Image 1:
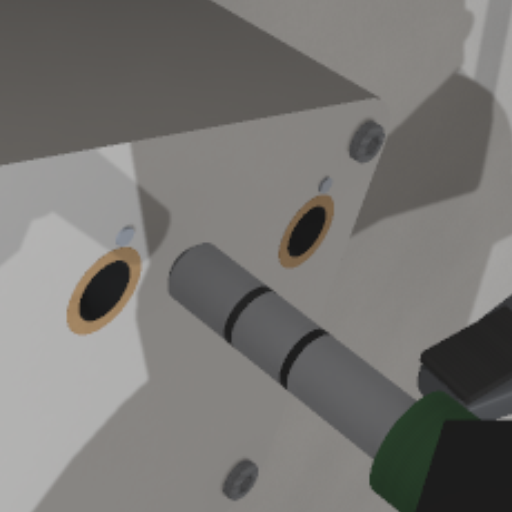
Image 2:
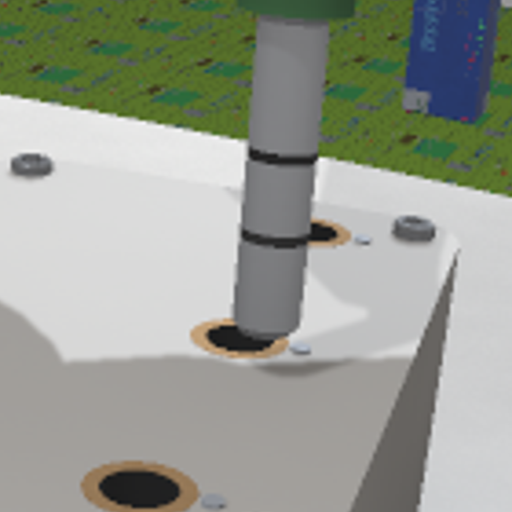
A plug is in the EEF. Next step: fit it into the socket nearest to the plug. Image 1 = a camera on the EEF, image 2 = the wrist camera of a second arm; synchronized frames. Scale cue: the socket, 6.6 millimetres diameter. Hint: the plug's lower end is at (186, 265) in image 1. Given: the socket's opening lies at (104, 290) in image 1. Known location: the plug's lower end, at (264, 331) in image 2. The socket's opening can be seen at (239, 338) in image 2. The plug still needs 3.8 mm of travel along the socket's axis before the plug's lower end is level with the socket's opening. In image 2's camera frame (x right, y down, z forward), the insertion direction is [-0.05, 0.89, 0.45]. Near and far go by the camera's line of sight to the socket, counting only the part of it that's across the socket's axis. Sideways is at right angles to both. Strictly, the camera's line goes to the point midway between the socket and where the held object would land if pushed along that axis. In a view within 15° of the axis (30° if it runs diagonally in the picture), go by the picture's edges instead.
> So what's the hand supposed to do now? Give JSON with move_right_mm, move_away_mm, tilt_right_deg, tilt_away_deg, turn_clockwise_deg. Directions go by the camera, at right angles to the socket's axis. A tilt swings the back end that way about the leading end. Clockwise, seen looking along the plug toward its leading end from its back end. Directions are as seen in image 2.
{"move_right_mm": -2.3, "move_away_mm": 6.7, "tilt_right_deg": 0, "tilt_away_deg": -4, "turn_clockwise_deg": 0}
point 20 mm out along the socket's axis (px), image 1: (258, 400)
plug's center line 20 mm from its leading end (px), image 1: (330, 379)
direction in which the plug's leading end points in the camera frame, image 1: [-0.76, -0.43, 0.49]
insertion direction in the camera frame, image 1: [-0.80, -0.41, 0.43]
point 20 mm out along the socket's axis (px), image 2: (258, 141)
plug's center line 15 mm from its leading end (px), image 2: (280, 174)
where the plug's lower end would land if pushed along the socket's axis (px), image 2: (260, 369)
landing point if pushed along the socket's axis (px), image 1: (158, 246)
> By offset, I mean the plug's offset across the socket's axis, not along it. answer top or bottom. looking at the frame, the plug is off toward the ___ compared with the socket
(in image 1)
top
